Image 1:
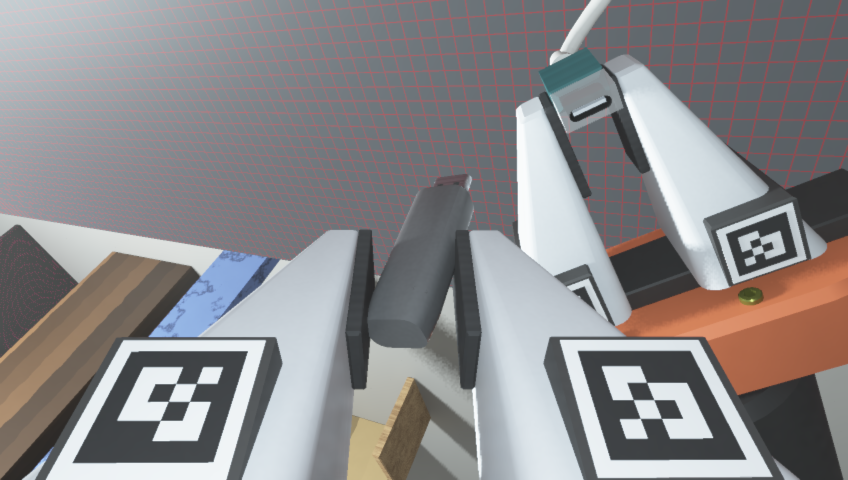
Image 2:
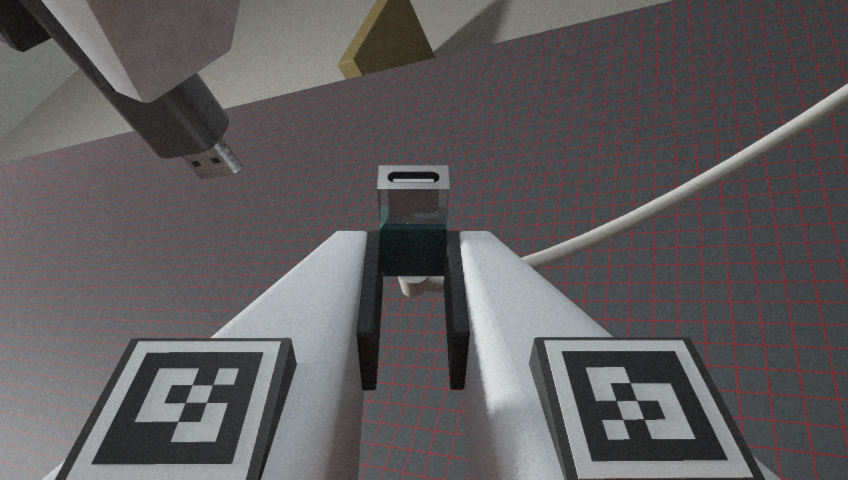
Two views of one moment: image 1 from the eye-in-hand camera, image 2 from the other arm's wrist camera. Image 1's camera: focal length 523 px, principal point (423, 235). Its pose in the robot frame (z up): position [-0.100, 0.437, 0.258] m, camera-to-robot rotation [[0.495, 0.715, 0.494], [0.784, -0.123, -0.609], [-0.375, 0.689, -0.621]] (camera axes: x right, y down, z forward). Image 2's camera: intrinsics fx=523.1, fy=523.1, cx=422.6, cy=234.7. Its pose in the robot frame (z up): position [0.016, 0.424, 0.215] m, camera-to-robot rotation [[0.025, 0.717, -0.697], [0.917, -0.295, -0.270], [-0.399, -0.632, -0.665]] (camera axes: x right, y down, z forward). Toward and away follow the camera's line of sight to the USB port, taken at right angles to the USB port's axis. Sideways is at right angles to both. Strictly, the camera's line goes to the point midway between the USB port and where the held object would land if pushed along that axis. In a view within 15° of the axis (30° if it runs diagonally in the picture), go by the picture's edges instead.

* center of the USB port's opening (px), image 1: (590, 108)
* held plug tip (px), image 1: (453, 179)
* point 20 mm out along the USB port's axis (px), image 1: (620, 156)
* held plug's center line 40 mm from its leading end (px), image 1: (395, 332)
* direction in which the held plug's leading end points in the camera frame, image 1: [0.28, -0.69, 0.67]
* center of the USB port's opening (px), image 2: (413, 176)
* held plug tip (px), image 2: (221, 172)
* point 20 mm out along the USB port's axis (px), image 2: (413, 64)
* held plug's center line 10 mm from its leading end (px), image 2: (182, 122)
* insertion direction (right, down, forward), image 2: [-0.01, 0.68, 0.73]
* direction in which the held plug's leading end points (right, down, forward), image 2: [0.30, 0.64, 0.71]
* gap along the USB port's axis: 1.4 mm
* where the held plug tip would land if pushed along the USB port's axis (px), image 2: (223, 178)
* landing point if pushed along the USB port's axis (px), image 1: (453, 176)

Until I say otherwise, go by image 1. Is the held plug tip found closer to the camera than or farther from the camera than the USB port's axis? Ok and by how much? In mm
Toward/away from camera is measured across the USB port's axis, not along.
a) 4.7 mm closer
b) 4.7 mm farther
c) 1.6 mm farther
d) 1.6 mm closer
b

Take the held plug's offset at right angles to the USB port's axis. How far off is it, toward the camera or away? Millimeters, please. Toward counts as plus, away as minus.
-4.7 mm

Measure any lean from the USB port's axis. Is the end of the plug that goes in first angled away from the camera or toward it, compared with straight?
toward

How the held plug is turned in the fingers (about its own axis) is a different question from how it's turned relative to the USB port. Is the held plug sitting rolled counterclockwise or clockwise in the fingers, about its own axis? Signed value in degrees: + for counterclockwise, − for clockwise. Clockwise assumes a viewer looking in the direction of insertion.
22.6

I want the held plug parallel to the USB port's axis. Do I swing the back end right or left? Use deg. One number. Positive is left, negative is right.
-18.0

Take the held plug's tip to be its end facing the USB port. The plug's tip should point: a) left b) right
a

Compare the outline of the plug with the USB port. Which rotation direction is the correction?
Counterclockwise

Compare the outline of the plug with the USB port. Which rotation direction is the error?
Clockwise
